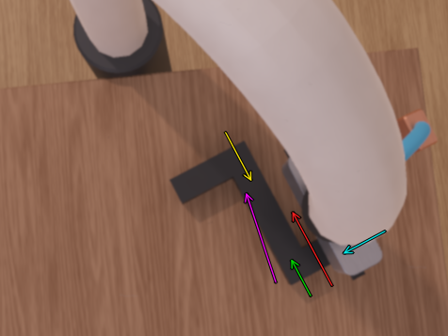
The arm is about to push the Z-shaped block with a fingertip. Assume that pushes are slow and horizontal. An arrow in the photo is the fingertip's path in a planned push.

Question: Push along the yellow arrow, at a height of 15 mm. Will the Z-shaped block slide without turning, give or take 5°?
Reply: Yes
